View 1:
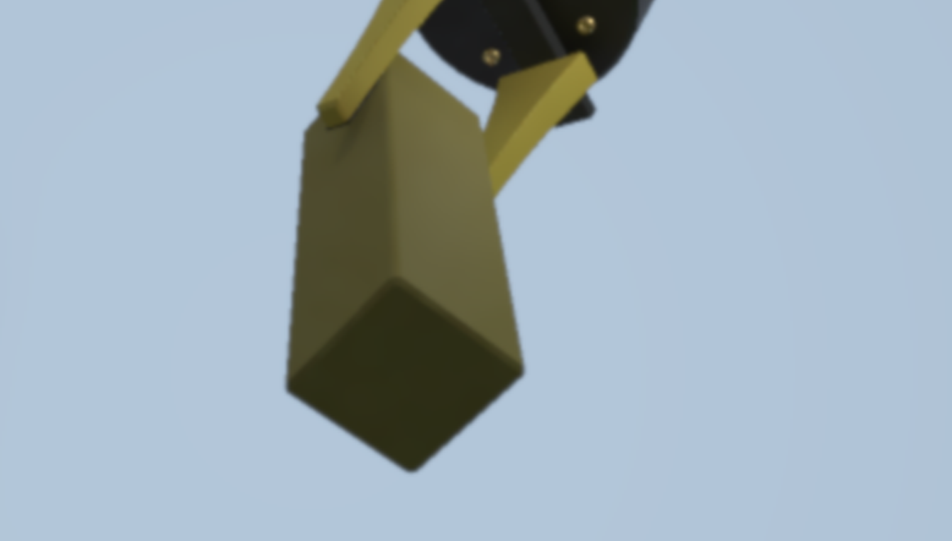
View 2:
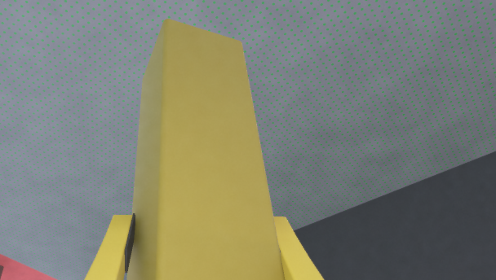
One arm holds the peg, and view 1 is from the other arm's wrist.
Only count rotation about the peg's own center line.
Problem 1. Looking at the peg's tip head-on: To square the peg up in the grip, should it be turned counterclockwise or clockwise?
Clockwise
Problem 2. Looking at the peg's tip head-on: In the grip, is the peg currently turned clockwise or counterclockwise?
Counterclockwise
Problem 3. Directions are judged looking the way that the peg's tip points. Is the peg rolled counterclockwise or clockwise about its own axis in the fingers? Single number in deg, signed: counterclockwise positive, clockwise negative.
-19
